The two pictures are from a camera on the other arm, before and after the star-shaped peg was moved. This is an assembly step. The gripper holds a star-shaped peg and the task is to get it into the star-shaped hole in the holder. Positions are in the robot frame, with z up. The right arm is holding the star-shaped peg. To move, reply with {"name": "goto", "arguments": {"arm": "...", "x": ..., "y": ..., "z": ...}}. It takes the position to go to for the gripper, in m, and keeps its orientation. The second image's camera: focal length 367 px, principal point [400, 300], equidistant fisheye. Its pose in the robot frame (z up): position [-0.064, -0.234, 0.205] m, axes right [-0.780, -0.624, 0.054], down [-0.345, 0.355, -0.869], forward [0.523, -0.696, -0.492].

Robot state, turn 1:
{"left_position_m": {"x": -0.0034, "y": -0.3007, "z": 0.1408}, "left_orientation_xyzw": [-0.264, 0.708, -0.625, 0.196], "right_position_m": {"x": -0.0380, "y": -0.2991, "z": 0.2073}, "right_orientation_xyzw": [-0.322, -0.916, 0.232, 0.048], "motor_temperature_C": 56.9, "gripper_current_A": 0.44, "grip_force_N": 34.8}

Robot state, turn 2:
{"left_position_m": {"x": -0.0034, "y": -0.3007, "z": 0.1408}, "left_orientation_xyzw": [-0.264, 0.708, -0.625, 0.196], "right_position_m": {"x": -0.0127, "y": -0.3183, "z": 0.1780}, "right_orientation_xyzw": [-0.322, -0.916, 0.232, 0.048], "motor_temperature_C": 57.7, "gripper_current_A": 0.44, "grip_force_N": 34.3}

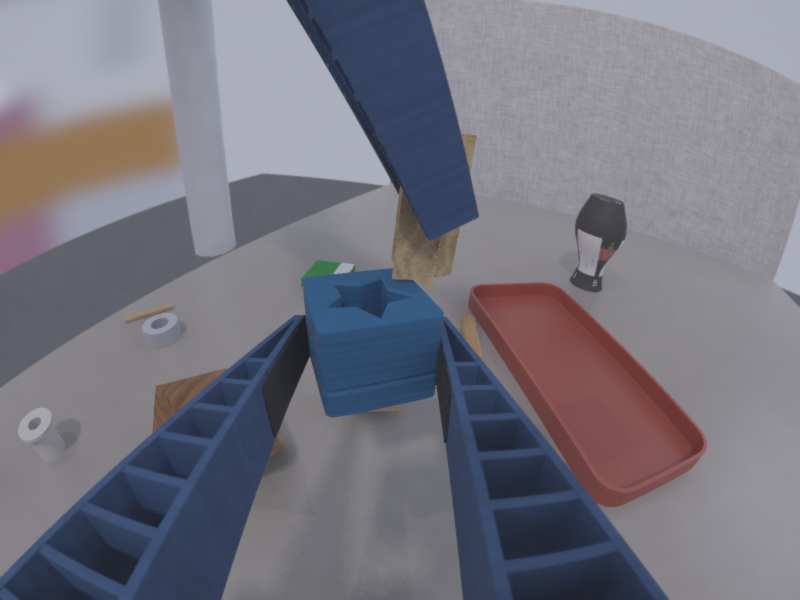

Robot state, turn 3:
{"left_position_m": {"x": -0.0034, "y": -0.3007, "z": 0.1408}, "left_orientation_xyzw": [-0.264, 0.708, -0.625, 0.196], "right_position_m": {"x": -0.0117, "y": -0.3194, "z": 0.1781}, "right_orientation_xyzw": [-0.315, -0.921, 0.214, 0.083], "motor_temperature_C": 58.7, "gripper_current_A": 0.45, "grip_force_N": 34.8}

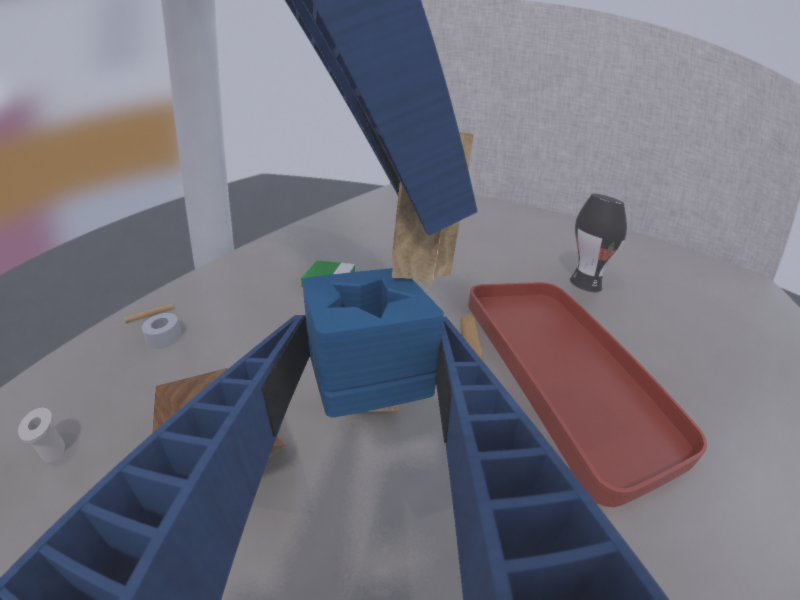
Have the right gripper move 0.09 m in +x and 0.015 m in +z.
{"name": "goto", "arguments": {"arm": "right", "x": 0.0783, "y": -0.3194, "z": 0.1931}}
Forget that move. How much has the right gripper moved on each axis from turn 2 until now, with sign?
{"x": 0.0010, "y": -0.0011, "z": 0.0001}
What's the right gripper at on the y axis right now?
-0.3194 m
